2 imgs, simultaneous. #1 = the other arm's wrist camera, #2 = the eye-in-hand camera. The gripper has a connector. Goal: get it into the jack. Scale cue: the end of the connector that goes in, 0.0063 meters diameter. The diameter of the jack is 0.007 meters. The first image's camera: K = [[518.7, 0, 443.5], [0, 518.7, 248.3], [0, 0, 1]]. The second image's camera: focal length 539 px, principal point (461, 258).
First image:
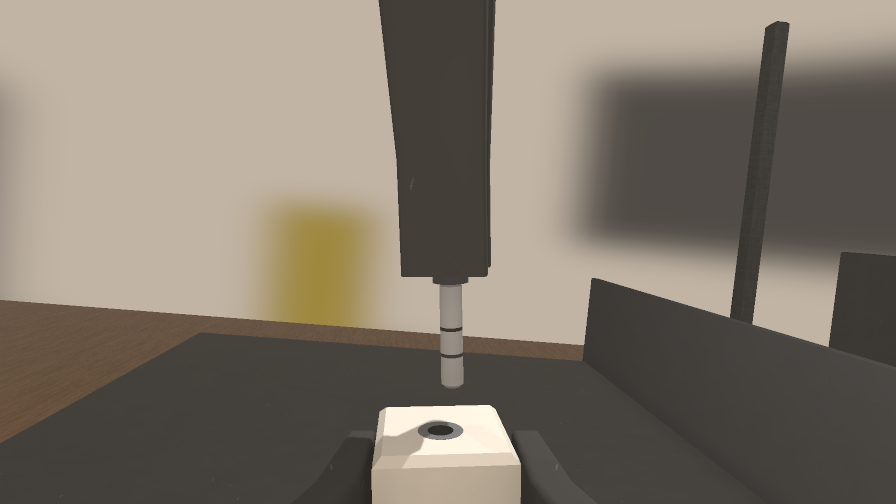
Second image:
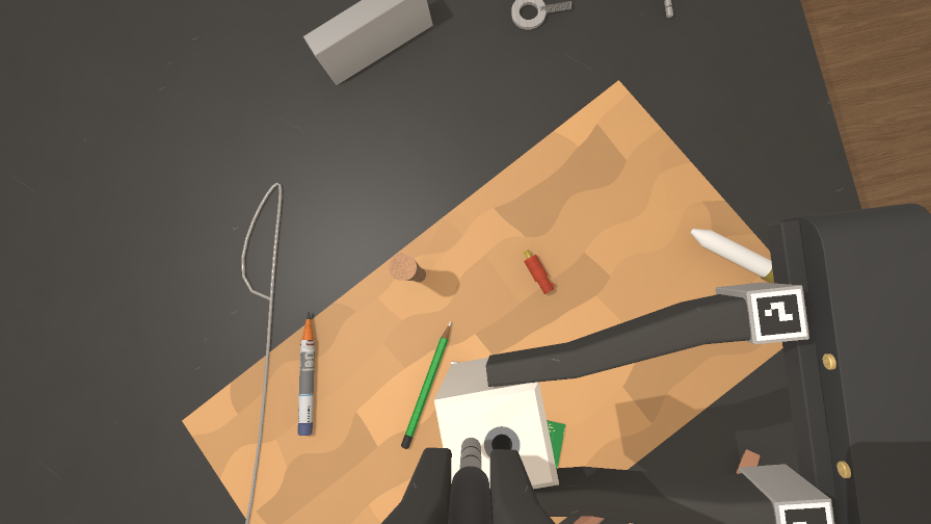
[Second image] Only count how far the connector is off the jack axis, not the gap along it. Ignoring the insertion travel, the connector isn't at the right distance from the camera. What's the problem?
It's too close to the camera.

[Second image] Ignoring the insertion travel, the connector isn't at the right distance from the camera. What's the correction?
Move it farther from the camera.

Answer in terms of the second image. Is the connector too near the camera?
Yes

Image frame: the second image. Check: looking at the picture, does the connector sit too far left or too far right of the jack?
Too far left

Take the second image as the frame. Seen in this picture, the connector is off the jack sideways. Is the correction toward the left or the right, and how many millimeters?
Toward the right, 10.2 mm

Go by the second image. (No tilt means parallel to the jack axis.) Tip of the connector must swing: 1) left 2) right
2

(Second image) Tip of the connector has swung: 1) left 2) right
1
